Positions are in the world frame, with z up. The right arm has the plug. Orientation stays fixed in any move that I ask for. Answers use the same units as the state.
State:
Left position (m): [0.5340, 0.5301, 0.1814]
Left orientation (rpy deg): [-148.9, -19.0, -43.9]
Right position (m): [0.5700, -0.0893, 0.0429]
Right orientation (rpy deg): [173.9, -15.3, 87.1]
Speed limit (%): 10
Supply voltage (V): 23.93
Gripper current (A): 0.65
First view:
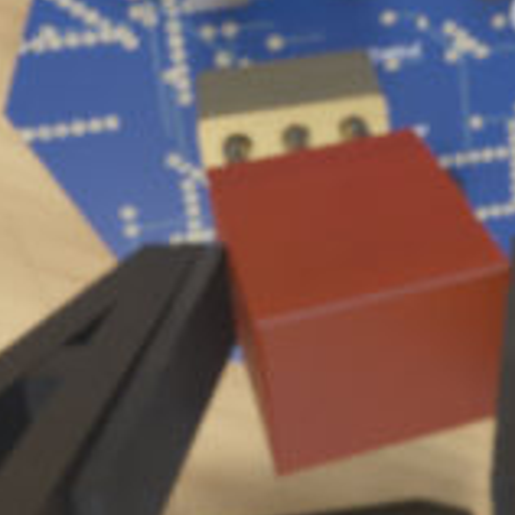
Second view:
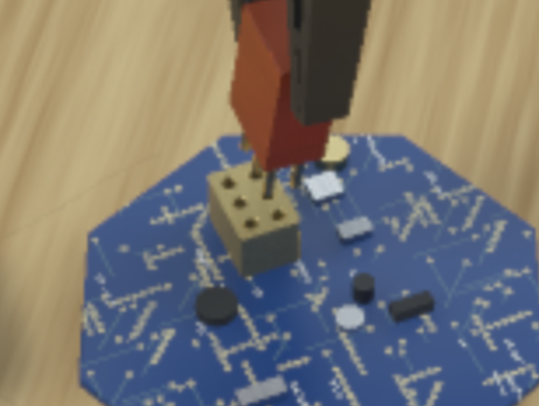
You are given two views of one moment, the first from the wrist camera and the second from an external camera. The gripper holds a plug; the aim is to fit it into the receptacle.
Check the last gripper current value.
0.65 A

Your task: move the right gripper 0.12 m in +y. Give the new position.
[0.5700, 0.0307, 0.0429]

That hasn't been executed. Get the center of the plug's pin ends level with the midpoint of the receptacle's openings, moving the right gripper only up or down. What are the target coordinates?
[0.5700, -0.0893, 0.0363]
